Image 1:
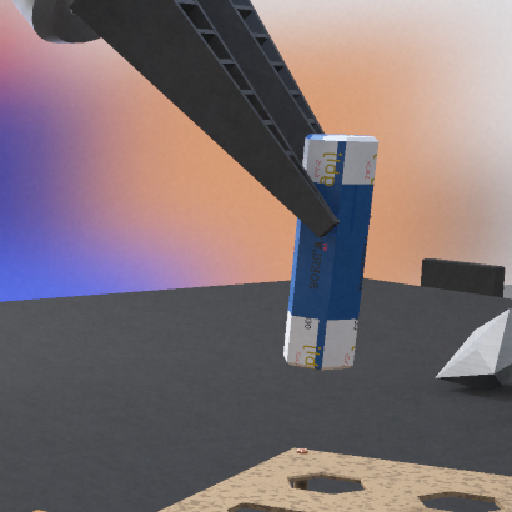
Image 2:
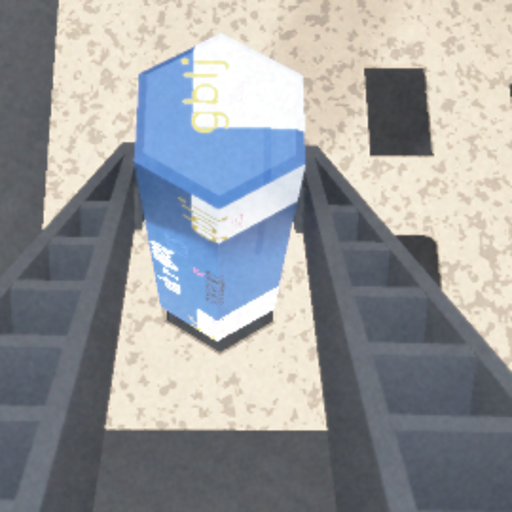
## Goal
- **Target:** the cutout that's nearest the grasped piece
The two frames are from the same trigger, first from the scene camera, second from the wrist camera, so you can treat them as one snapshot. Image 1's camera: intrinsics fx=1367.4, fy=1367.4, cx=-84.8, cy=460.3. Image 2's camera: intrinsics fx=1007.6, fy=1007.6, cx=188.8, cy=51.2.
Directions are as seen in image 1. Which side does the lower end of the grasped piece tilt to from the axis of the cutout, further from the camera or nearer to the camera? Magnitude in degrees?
further, 1 degree
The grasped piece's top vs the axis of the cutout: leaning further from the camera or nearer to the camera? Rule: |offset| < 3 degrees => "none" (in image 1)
none
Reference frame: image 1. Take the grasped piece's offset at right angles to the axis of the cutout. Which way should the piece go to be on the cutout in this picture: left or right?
right
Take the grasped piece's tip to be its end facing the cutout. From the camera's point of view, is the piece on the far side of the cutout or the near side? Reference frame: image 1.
The far side
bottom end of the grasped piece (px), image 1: (317, 363)
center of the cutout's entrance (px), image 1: (327, 482)
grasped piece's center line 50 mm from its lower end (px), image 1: (333, 210)
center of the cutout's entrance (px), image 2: (220, 289)
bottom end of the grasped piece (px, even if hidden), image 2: (217, 277)
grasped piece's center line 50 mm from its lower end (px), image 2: (219, 181)
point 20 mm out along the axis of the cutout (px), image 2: (220, 269)
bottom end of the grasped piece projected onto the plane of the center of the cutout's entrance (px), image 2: (217, 315)
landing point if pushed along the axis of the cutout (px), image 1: (311, 480)
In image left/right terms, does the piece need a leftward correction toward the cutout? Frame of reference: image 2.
No
